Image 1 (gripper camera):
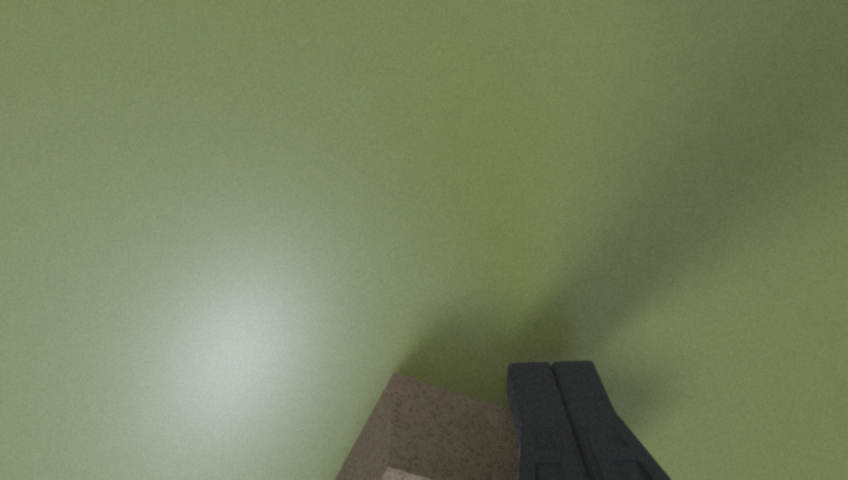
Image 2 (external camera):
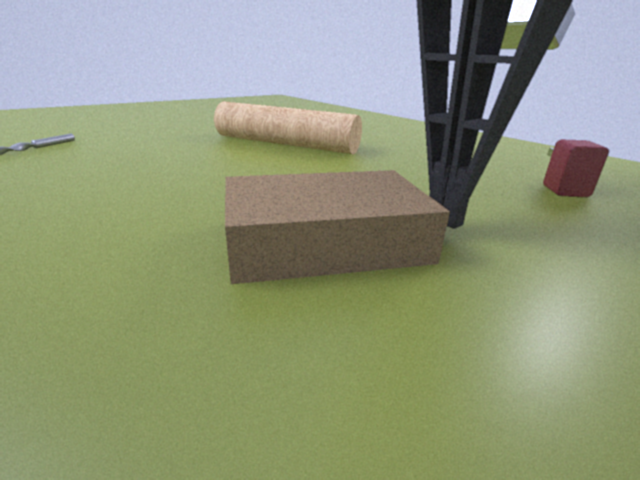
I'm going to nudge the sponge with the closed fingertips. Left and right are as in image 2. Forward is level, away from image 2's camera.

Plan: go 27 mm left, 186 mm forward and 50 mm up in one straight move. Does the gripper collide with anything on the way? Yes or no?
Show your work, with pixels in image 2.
Path of the gripper's tip: (443, 221) to (367, 92)
Height above the table: 7 mm to 57 mm
Nothing is in the way.
Answer: No
